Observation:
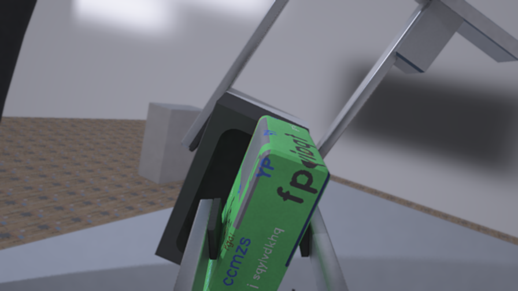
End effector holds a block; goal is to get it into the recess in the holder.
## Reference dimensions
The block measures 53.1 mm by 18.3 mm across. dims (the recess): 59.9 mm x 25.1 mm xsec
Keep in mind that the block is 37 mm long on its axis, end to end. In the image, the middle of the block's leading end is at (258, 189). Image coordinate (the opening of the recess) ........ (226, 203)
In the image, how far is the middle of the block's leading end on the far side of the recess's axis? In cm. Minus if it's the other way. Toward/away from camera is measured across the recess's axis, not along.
-1.39
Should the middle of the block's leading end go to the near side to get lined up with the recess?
No
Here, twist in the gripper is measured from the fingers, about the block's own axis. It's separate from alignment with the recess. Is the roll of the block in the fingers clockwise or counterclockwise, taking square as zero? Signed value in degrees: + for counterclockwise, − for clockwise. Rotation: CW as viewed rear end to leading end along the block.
-22
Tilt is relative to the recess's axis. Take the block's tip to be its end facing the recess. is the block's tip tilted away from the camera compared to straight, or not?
yes
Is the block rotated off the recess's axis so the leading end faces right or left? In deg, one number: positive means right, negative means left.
-6
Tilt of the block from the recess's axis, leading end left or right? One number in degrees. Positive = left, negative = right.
6
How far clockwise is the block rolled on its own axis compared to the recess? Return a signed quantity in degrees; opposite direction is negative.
-3
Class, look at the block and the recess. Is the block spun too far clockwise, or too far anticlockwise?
anticlockwise
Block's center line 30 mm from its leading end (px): (260, 234)
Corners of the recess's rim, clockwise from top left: (225, 123), (288, 151), (227, 273), (172, 249)
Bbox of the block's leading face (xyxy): [213, 115, 308, 254]
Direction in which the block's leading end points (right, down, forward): [-0.01, -0.31, 0.95]
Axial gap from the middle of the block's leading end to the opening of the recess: 0.79 cm
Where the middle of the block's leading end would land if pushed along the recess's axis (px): (260, 180)
